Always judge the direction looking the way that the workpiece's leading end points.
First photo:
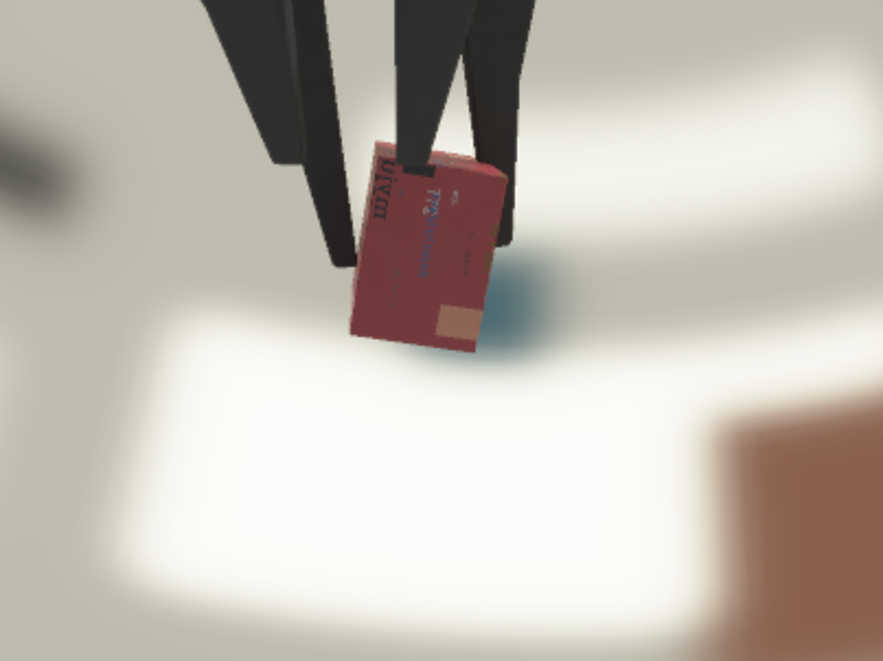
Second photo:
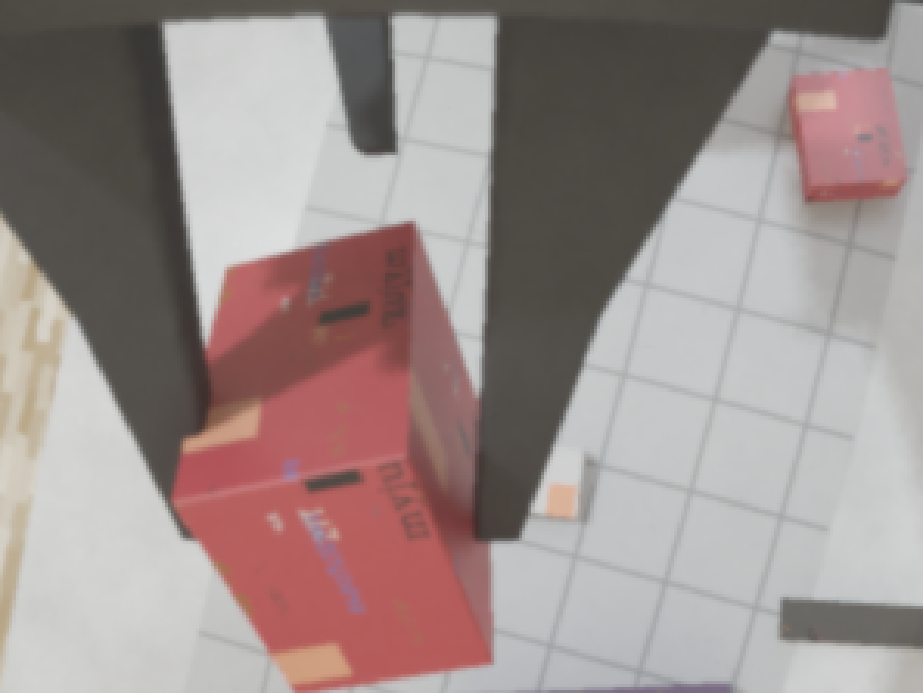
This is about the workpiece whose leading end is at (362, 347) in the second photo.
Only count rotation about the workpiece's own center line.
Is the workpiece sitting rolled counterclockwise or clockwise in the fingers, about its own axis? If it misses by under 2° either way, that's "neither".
counterclockwise
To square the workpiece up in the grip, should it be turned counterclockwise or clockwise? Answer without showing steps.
clockwise
